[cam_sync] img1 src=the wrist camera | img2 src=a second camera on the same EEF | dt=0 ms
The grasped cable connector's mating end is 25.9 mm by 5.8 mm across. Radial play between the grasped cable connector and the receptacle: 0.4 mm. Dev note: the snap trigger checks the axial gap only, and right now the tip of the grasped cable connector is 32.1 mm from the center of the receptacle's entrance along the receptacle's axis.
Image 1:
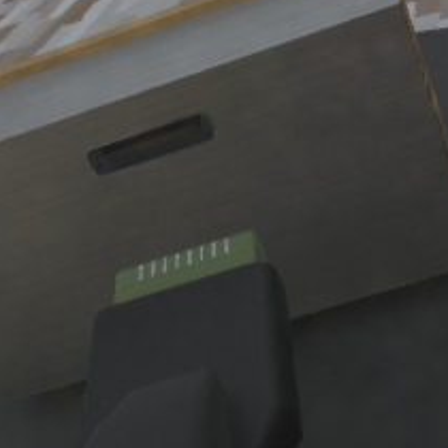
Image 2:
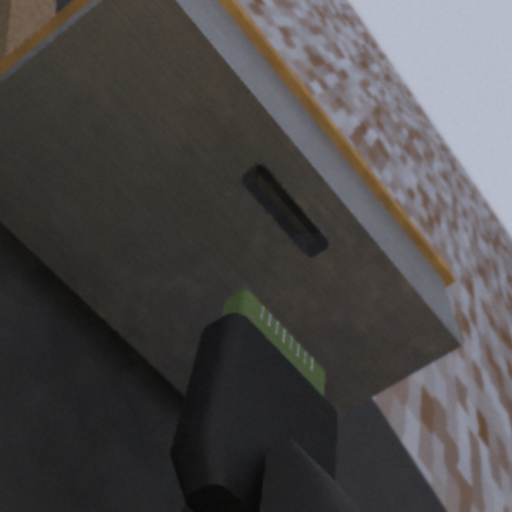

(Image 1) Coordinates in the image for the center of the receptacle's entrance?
(150, 145)
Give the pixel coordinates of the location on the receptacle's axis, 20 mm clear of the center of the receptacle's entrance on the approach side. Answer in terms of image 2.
(285, 259)
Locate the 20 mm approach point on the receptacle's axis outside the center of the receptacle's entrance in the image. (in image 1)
(141, 200)
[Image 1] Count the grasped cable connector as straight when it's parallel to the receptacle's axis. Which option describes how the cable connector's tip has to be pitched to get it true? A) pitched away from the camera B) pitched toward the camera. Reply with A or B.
A
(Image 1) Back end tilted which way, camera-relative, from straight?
Away from the camera.
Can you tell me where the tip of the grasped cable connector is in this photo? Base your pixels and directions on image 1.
(190, 261)
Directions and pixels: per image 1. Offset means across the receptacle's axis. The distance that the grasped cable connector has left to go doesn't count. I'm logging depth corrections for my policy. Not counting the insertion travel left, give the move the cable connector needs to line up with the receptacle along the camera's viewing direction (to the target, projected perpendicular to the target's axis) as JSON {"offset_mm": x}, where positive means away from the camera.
{"offset_mm": -3.2}
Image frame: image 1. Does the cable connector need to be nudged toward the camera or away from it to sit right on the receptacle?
Toward it
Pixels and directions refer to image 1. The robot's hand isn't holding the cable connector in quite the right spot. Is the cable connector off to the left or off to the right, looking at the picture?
It's off to the right.
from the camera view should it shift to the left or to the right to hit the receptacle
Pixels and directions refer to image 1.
to the left
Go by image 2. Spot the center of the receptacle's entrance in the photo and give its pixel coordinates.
(286, 212)
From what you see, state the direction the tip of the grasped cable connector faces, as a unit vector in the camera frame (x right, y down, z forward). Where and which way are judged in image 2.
[0.07, -0.48, 0.87]
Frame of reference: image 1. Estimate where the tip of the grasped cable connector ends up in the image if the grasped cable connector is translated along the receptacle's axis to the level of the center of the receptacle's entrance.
(197, 163)
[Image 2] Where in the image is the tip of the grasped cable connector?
(276, 337)
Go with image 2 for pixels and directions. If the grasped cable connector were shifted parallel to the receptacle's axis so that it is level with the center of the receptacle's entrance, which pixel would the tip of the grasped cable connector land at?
(279, 251)
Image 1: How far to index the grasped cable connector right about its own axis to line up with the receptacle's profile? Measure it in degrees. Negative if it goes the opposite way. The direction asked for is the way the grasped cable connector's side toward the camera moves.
0
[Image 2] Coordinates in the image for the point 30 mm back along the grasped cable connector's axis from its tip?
(259, 462)
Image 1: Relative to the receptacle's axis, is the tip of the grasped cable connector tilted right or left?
left
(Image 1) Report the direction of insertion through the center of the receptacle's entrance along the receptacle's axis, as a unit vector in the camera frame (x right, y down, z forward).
[-0.01, -0.43, 0.90]
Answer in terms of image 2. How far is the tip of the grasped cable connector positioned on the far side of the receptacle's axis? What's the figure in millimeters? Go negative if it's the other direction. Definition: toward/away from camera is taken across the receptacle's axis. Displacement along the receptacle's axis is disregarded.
10.3
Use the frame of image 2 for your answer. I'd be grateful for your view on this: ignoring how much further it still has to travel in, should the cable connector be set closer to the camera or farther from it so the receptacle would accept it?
closer
